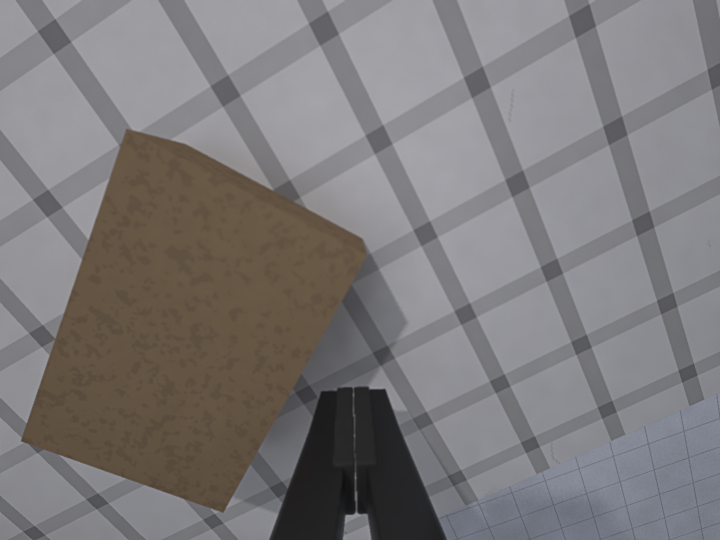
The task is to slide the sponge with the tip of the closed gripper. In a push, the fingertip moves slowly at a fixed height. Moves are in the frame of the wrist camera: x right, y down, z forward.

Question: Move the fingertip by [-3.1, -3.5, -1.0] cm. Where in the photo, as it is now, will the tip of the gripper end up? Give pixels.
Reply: [255, 312]

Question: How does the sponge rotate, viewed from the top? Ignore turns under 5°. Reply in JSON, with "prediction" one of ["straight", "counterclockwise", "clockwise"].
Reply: {"prediction": "counterclockwise"}

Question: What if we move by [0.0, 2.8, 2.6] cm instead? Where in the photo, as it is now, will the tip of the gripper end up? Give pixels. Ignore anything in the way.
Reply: [354, 444]

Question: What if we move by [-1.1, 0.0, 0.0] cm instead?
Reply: [324, 406]

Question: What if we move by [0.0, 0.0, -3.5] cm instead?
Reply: [350, 471]
